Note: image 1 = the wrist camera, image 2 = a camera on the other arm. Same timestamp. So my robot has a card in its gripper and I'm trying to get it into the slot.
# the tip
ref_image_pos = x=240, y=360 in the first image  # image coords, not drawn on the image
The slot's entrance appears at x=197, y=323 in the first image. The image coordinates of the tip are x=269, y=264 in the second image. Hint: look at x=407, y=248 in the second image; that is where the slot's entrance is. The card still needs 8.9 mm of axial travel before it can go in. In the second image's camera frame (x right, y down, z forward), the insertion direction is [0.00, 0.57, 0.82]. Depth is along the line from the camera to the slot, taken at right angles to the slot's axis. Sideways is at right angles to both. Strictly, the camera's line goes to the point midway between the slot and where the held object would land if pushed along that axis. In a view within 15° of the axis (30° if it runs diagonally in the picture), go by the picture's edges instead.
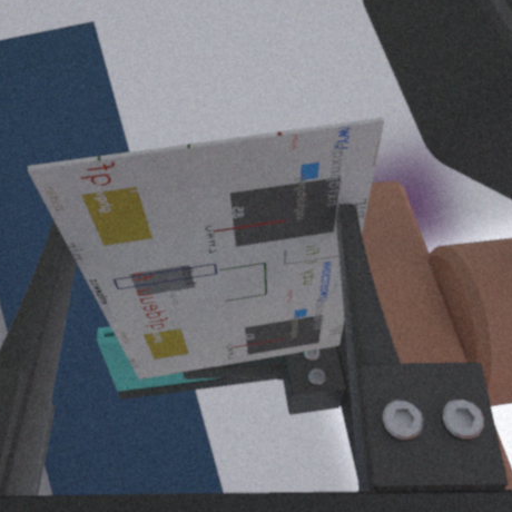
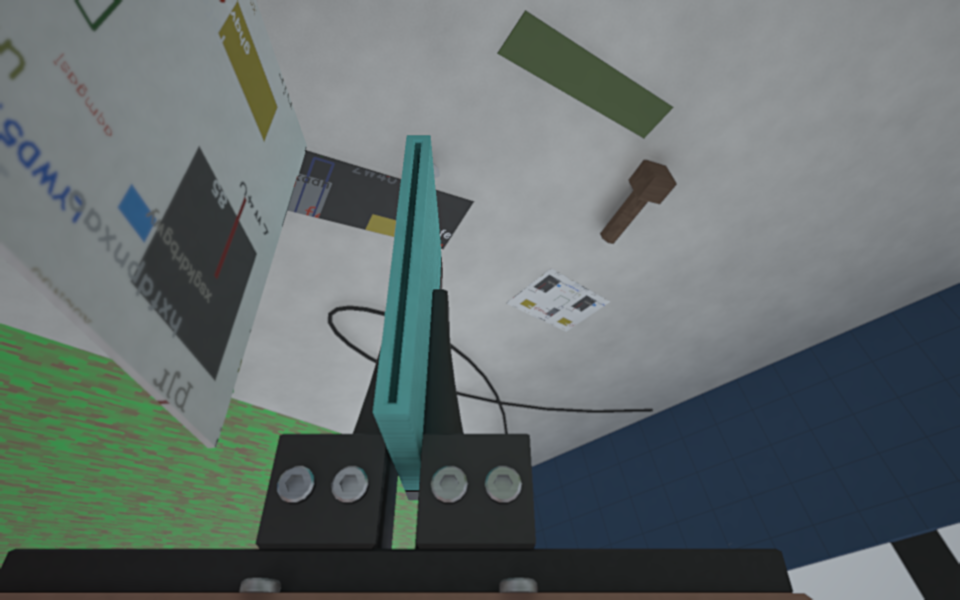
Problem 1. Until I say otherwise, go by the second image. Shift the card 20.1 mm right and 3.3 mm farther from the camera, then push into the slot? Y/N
No. Swing the card's tail end 4.2° closer to the camera, pivoting on its tip. Then make that move, and guide it straight in.
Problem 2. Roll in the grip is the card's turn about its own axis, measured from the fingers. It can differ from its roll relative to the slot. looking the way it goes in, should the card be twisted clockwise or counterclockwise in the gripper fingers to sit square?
clockwise
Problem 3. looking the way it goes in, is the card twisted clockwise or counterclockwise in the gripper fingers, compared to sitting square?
counterclockwise
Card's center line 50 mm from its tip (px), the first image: x=227, y=265
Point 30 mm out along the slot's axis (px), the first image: x=191, y=267
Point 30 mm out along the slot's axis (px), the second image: x=379, y=83
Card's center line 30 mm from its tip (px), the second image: x=159, y=54
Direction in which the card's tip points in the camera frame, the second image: [0.05, 0.62, 0.78]
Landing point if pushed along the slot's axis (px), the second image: x=287, y=300
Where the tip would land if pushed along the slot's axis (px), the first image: x=240, y=374
